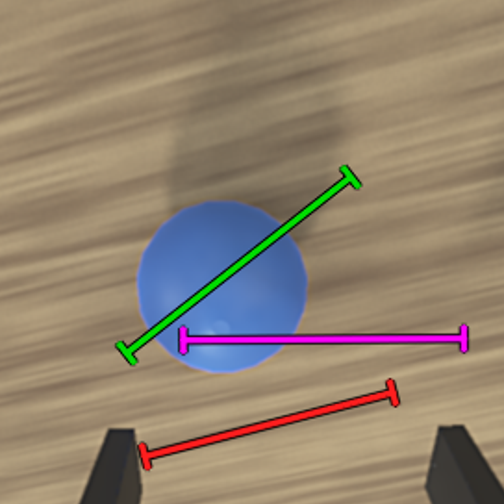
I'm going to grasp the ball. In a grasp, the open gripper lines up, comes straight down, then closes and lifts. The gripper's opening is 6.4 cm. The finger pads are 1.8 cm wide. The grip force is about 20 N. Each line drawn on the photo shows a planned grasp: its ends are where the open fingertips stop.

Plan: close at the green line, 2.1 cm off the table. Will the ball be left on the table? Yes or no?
No
